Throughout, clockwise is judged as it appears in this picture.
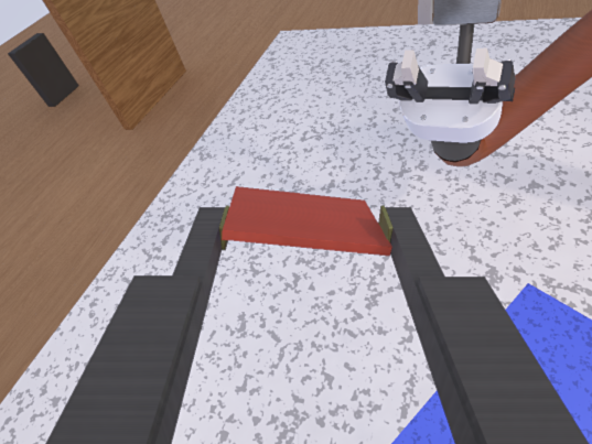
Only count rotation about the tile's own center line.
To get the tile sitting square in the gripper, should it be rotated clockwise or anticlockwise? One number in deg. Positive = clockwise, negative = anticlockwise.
-7
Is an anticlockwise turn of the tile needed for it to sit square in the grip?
Yes
